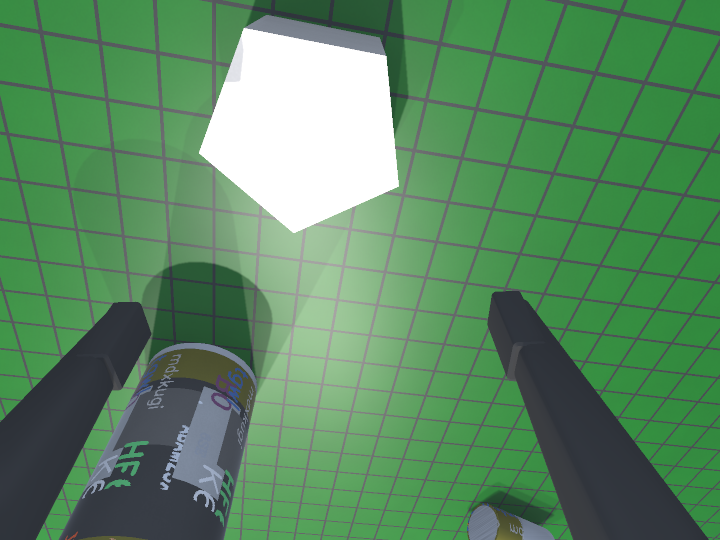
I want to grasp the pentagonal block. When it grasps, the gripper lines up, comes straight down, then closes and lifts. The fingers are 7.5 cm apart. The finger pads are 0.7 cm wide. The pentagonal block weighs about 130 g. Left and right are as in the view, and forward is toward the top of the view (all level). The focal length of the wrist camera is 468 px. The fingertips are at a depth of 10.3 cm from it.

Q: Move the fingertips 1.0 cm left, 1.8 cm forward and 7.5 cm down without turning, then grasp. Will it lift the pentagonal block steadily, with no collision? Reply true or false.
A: false

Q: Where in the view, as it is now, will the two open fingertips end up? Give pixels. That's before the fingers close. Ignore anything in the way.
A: (187, 133) and (413, 126)

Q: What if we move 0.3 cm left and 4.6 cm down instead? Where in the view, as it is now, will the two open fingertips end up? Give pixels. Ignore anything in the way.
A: (192, 221) and (441, 214)

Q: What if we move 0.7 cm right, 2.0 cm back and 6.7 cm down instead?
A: (247, 243) and (454, 237)

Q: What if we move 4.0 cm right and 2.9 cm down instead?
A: (334, 249) and (609, 241)

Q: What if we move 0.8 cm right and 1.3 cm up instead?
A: (165, 360) and (548, 350)
